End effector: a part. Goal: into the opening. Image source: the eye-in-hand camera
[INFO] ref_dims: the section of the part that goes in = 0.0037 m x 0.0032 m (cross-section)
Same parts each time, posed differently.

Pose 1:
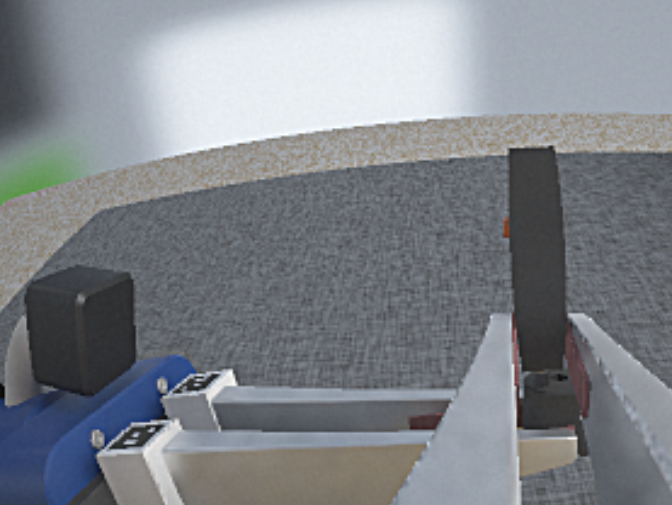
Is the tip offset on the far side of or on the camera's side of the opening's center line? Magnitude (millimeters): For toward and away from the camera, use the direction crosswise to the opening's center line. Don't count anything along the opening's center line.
Camera's side, 4 mm
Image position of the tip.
(542, 383)
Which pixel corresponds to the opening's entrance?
(559, 377)
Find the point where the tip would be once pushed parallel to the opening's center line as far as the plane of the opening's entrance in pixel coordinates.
(542, 384)

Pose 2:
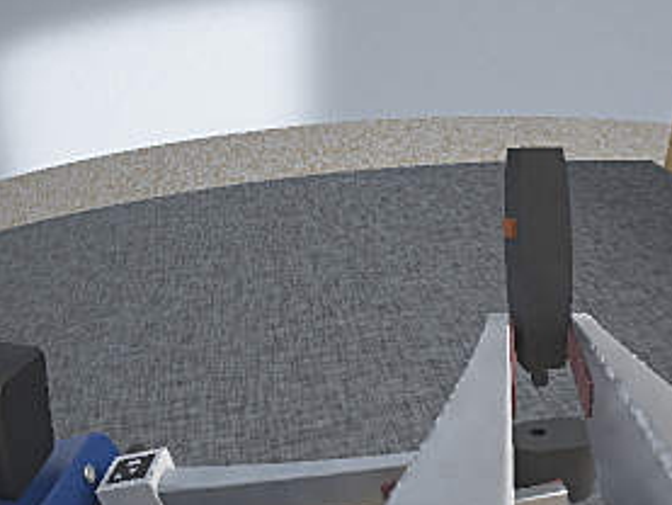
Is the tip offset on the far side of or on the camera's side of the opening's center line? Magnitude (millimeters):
0 mm
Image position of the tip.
(540, 384)
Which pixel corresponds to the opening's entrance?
(538, 432)
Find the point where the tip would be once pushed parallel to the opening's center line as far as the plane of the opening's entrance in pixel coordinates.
(538, 432)

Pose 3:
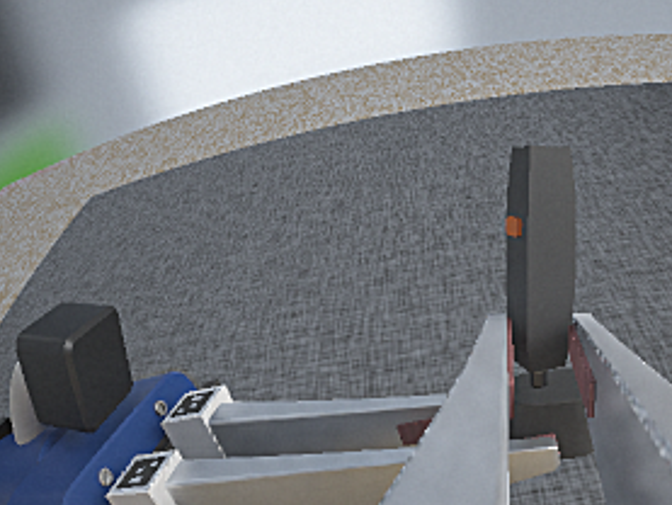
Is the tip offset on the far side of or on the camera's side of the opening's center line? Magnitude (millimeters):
Camera's side, 3 mm
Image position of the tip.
(538, 383)
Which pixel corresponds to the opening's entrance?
(538, 383)
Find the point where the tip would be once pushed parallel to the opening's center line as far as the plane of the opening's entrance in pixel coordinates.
(538, 392)
